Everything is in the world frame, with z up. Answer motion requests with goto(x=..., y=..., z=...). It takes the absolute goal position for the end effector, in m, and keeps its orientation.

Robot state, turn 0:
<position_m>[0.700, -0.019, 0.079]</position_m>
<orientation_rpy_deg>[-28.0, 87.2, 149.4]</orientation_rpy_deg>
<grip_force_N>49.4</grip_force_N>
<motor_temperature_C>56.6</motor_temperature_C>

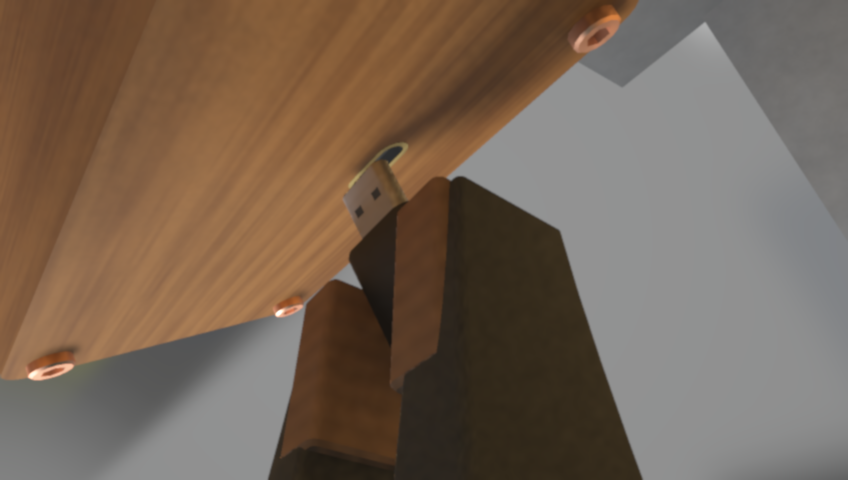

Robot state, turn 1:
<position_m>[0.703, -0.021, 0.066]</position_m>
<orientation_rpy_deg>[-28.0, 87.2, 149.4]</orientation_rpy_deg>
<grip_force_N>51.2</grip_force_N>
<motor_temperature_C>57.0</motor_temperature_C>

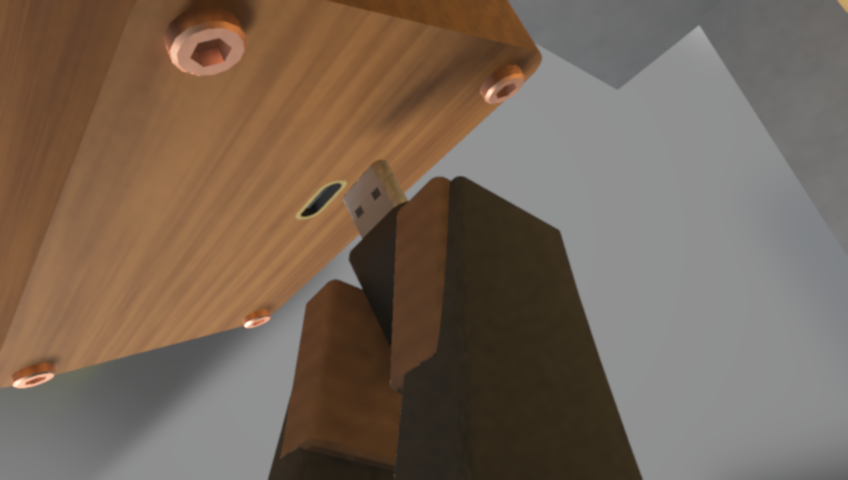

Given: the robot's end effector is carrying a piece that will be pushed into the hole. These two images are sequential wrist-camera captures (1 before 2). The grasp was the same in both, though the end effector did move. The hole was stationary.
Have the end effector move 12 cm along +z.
goto(x=0.703, y=-0.021, z=0.186)
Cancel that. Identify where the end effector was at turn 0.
[0.700, -0.019, 0.079]
